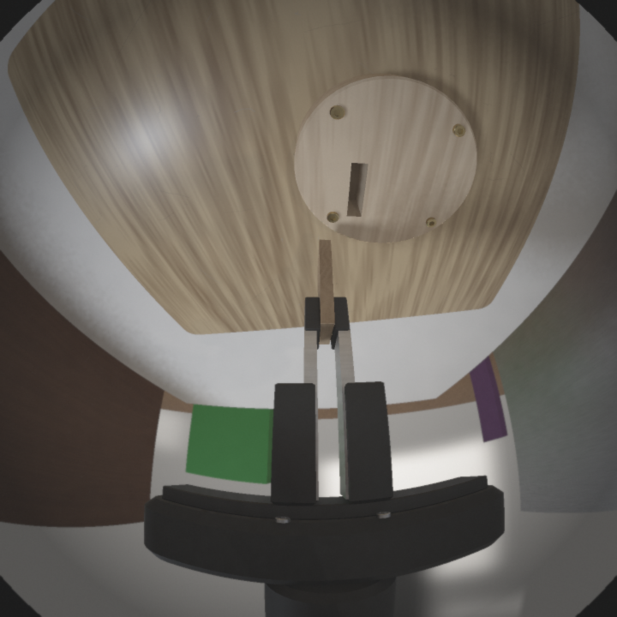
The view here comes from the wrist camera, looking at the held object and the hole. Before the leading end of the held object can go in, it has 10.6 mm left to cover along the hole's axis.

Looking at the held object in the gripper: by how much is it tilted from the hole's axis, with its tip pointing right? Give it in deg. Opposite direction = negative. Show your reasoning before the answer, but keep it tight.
Tip at (323, 256)
30 mm back along its center line: (324, 303)
If it were straight, that would be at (325, 298)
The difference has a component of 2.3 px left
At about 1.96 px/mm, that's 2.3 / 1.96 = 1.2 mm
Its back end leans asin(1.2 / 30) = 2° that way, so its tip points right
Final answer: +2

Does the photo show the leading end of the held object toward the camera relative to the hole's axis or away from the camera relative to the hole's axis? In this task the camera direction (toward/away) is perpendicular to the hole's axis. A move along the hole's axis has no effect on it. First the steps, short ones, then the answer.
Tip at (323, 256), hole at (356, 191)
Gap along the axis ≈ 10.6 mm
Pushed straight in, it lands at (322, 244)
Its miss has a component of 48.5 px away from the camera
Scale that way ≈ 1.44 px/mm
Offset = 48.5 / 1.44 = 33.7 mm
Final answer: away

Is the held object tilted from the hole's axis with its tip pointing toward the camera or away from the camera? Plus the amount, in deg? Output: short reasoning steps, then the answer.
If it were straight, the held object would be seen about 43° from end-on
It's seen about 53° from end-on
Its back end leans 53 - 43 = 10° away from the camera, so its tip points toward the camera
Final answer: toward, 10°

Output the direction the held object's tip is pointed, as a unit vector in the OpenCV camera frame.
[0.01, -0.90, 0.43]
